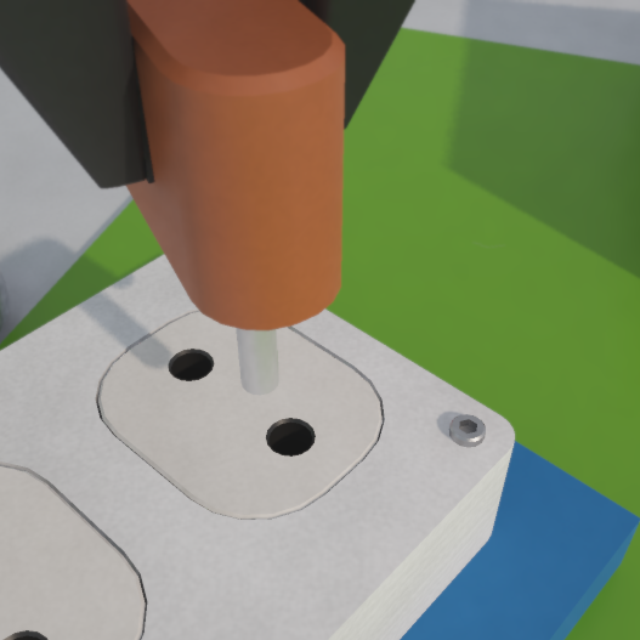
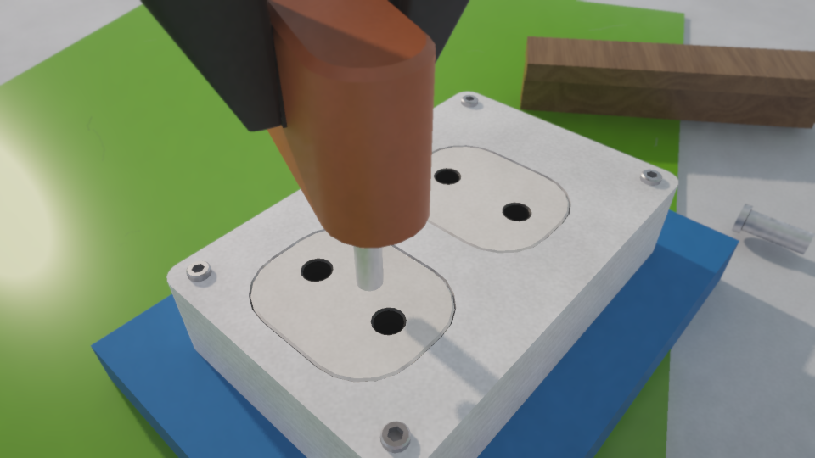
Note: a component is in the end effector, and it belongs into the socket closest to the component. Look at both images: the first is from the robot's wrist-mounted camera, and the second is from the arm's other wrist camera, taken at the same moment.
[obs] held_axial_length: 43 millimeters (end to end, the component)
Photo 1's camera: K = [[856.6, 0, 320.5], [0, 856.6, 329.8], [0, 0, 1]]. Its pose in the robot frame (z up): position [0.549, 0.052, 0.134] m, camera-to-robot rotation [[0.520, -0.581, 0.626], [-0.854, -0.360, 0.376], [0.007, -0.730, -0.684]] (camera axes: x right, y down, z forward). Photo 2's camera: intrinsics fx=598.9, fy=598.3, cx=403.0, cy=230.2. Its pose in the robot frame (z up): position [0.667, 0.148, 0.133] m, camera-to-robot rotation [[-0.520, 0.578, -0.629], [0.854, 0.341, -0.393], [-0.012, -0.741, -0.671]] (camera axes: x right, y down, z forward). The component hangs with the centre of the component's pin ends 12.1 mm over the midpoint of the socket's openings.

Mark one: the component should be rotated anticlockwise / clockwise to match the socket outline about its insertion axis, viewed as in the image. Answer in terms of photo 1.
anticlockwise

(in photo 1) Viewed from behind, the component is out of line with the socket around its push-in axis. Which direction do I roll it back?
Counterclockwise
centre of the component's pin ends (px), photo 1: (230, 333)
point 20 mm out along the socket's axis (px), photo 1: (228, 283)
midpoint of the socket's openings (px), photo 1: (238, 399)

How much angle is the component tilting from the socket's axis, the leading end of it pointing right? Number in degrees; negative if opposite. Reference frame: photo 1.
0
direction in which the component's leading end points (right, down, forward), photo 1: [0.00, 0.74, 0.68]
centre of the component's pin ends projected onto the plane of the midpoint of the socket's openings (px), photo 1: (236, 400)
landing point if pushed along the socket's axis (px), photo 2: (352, 293)
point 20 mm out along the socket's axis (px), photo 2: (342, 212)
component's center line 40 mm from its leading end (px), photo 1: (197, 12)
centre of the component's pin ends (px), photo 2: (348, 246)
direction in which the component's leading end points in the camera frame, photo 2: [0.00, 0.74, 0.68]
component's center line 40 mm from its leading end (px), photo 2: (327, 19)
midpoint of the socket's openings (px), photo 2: (351, 294)
